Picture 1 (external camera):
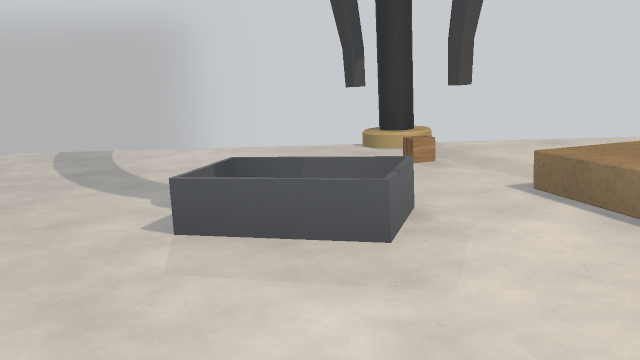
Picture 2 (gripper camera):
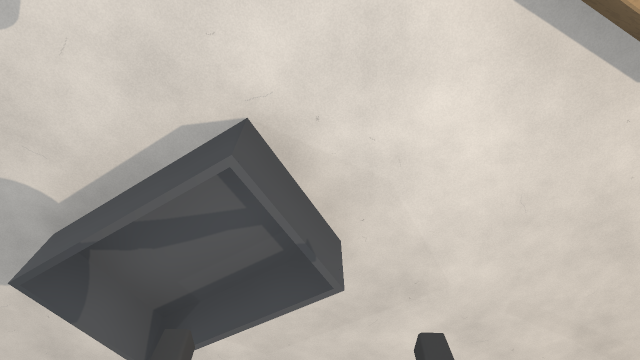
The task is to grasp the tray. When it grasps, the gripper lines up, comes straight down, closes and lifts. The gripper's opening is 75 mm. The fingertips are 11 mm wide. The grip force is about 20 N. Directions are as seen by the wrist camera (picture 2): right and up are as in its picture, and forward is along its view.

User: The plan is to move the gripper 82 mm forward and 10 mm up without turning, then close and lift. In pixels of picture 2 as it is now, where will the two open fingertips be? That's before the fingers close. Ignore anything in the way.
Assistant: (243, 257) and (376, 260)

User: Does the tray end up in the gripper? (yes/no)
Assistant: yes

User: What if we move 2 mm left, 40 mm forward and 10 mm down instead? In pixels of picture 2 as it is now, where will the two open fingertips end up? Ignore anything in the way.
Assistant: (221, 321) and (388, 324)

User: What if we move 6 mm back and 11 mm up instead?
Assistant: (186, 312) and (422, 315)

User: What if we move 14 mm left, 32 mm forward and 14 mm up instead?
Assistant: (185, 272) and (362, 275)

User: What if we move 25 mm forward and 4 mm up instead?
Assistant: (214, 301) and (399, 304)

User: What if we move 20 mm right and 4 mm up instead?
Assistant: (253, 326) and (475, 330)

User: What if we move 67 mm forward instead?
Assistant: (238, 282) and (381, 285)
